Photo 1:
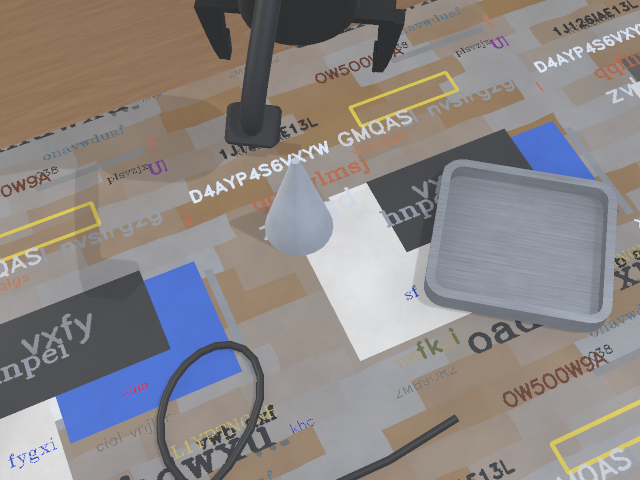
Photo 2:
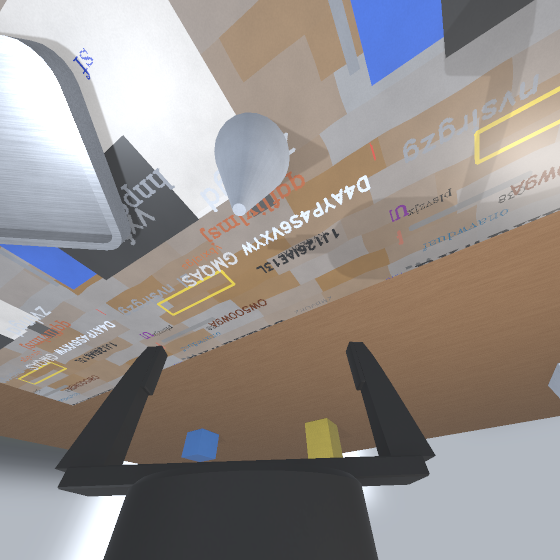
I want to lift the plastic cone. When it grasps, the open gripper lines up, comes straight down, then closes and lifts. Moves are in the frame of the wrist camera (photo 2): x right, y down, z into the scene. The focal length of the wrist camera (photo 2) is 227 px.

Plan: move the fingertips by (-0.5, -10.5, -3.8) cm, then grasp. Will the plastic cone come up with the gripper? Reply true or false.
false
